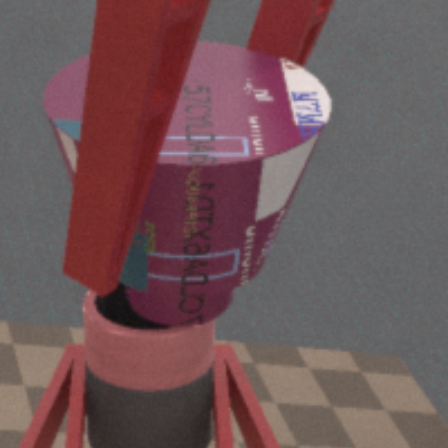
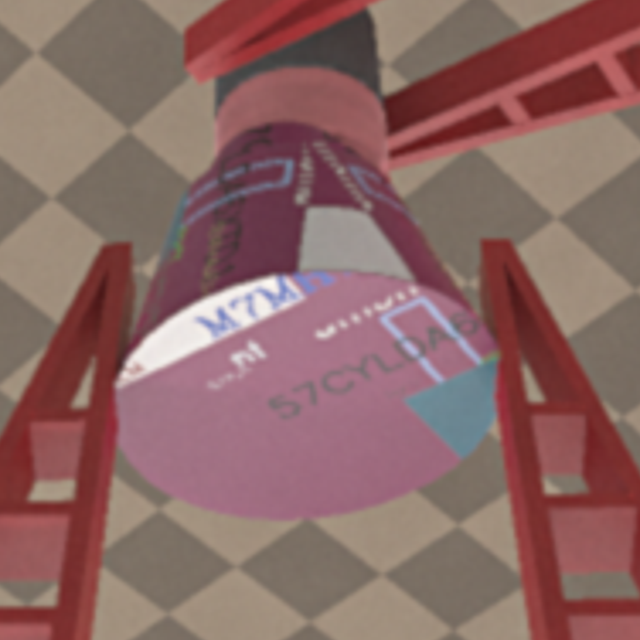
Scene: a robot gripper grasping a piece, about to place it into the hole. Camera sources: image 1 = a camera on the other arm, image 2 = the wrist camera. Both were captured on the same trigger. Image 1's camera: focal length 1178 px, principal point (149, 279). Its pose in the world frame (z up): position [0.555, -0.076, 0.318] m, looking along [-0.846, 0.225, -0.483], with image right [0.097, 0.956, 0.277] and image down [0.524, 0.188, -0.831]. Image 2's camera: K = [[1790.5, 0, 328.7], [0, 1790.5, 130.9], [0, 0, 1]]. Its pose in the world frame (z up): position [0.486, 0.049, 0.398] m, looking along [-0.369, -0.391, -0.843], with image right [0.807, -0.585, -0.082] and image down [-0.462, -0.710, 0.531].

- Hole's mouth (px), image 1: (149, 301)
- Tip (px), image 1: (179, 296)
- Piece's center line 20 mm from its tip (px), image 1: (183, 181)
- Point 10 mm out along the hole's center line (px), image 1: (149, 243)
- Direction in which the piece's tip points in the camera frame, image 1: [-0.02, 0.83, 0.56]
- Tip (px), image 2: (280, 171)
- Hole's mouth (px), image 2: (303, 188)
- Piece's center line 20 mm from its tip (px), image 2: (297, 304)
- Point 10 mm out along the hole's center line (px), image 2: (307, 255)
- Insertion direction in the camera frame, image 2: [-0.05, -0.72, 0.69]
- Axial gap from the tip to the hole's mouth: 1 mm
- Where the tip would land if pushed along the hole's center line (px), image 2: (280, 166)
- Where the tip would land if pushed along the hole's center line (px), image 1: (179, 300)
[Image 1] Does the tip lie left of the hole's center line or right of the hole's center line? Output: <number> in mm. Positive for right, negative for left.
5
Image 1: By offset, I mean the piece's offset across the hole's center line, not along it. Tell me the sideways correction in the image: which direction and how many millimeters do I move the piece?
Left, 5 mm
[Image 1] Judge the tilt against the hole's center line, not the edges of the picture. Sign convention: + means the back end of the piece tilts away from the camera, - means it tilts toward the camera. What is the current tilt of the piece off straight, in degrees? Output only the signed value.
-4
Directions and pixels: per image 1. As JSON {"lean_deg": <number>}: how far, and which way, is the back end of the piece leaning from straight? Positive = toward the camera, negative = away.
{"lean_deg": 4}
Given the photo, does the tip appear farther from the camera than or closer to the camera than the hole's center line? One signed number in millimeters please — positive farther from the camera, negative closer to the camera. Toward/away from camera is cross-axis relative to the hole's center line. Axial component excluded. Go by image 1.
0
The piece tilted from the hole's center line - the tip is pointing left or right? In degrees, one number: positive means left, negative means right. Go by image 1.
1
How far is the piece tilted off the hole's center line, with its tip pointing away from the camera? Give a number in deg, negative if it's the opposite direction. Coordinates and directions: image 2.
3
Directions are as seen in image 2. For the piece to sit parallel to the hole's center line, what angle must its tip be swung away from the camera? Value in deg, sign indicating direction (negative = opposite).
-3
